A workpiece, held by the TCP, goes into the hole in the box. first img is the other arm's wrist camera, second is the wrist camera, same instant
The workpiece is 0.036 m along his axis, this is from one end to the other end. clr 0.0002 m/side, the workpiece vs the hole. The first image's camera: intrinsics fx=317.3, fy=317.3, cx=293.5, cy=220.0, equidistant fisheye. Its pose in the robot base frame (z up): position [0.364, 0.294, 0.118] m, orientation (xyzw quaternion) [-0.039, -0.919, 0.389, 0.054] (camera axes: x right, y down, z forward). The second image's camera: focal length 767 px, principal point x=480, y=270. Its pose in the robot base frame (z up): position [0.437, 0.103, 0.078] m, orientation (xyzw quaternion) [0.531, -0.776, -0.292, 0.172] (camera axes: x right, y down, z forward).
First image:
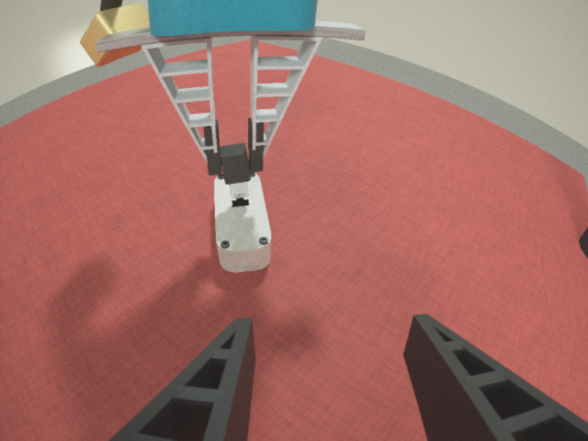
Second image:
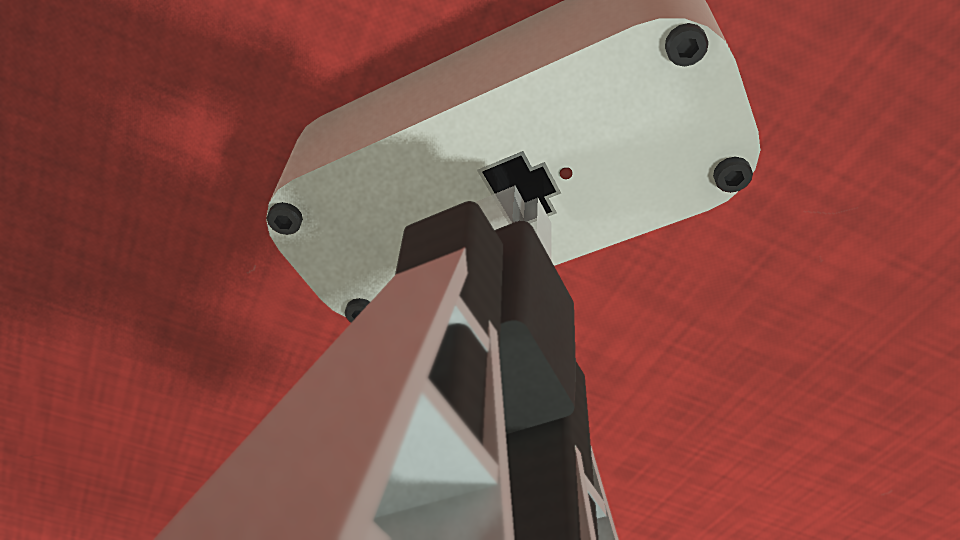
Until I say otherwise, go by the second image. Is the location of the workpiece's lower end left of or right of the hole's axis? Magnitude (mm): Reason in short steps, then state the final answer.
Leading end at x=512, y=222, hole at x=517, y=191
Gap along the axis ≈ 7.9 mm
Pushed straight in, it lands at x=512, y=193
Its miss has a component of 4.7 px left
Scale that way ≈ 6.16 px/mm
Offset = 4.7 / 6.16 = 0.8 mm
Answer: left, 0.8 mm
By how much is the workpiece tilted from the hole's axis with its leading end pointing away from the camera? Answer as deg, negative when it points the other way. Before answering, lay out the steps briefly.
If it were straight, the workpiece would be seen about 36° from end-on
It's seen about 32° from end-on
Its tail end leans 36 - 32 = 4° toward the camera, so its leading end points away from the camera
Answer: +4
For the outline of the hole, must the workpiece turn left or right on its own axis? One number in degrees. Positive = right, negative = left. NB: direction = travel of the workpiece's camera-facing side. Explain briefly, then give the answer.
Across its leading end, its midline runs from x=487, y=232 to x=538, y=212
Matched to the hole, that would run from x=487, y=232 to x=538, y=212
So it's rolled about 0°
Answer: 0
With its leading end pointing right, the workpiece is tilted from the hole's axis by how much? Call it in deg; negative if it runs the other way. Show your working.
Leading end at x=512, y=222
30 mm back along its center line: x=501, y=350
If it were straight, that would be at x=509, y=364
The difference has a component of 8.8 px left
At about 8.08 px/mm, that's 8.8 / 8.08 = 1.1 mm
Its tail end leans asin(1.1 / 30) = 2° that way, so its leading end points right
Answer: +2
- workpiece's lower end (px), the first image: x=240, y=194
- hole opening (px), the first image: x=240, y=203
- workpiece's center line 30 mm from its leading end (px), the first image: x=234, y=157
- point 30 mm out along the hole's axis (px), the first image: x=238, y=167
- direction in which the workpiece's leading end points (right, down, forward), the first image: [0.01, 0.71, 0.71]
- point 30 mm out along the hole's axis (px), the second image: x=516, y=318
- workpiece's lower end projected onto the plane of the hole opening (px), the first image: x=240, y=203
